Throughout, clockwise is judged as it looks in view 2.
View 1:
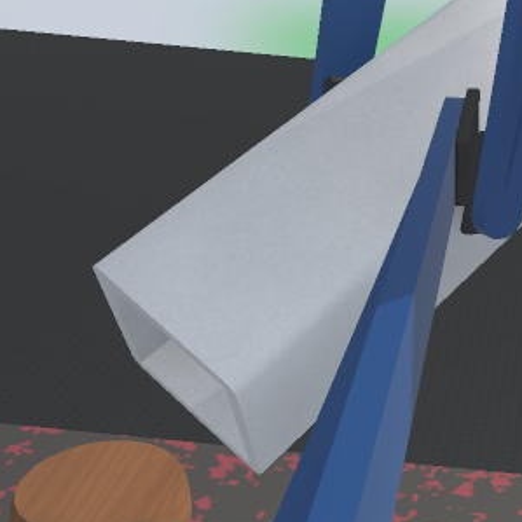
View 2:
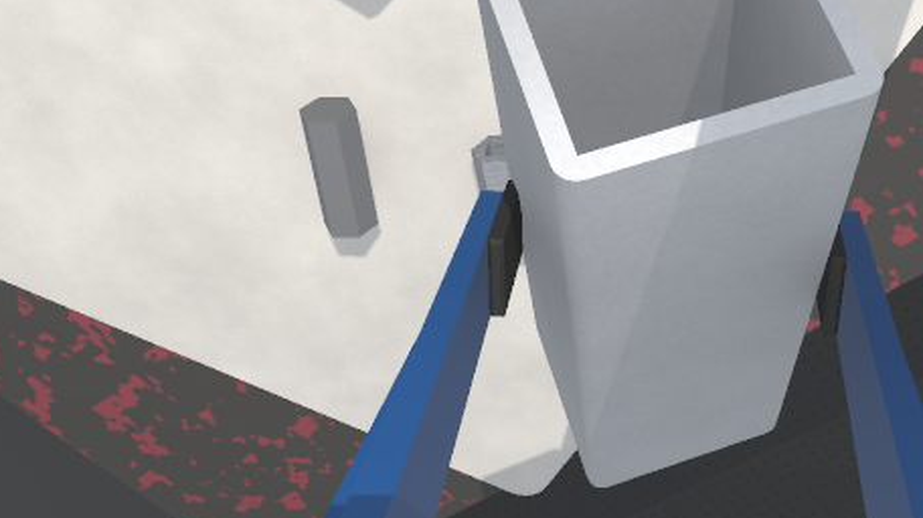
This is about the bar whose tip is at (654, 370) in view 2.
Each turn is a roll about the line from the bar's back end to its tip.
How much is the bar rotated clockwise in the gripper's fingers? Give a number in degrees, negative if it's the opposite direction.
-22
